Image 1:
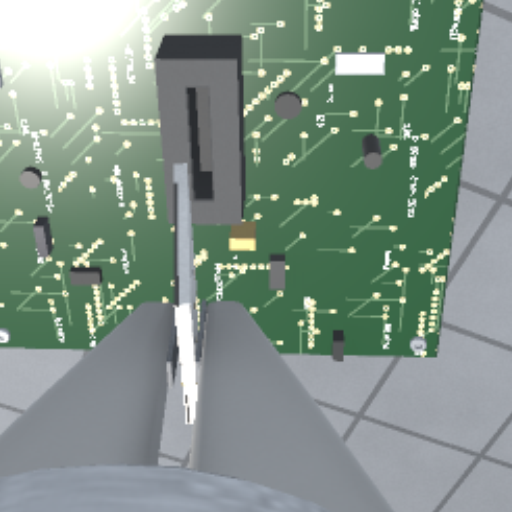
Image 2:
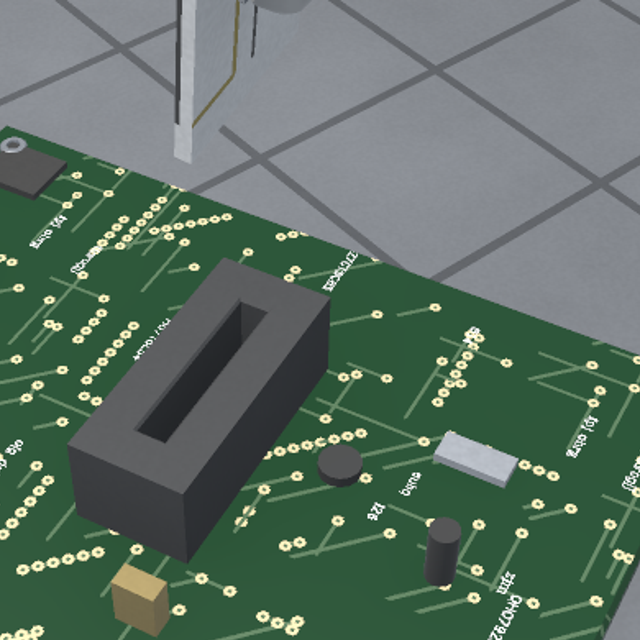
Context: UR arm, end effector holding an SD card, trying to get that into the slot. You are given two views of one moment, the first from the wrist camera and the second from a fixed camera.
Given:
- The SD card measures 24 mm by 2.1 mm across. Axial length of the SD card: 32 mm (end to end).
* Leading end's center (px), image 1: (185, 222)
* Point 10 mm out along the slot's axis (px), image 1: (195, 170)

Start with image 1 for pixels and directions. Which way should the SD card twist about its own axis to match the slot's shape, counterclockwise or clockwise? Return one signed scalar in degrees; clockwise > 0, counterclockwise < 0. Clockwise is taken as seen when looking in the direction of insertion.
0
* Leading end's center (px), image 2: (238, 92)

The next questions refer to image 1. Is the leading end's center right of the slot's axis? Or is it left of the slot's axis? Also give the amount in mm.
0.4 mm right

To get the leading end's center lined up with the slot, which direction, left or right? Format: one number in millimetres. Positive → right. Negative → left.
-0.4
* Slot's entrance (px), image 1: (200, 146)
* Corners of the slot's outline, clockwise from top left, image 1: (187, 88), (207, 88), (213, 200), (194, 200)
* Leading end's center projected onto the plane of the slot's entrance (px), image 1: (209, 119)
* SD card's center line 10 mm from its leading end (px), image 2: (242, 25)

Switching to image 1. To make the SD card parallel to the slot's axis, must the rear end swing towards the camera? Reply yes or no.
Yes

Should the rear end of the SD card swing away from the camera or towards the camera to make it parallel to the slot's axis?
Towards
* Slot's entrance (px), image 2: (204, 367)
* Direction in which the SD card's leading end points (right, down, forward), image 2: [-0.08, 0.55, 0.83]
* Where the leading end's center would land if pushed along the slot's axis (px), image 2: (242, 342)

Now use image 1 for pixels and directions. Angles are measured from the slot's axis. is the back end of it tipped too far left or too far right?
right

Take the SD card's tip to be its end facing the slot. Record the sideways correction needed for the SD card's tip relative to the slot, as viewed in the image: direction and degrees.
Right, 9°
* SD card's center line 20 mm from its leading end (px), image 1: (187, 307)

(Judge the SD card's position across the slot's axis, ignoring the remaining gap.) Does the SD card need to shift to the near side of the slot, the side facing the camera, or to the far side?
far

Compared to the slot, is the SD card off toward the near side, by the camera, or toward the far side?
Toward the near side, 6.6 mm.
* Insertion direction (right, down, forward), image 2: [-0.01, 0.68, 0.74]

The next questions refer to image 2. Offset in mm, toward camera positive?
-4.3 mm

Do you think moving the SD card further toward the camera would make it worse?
No
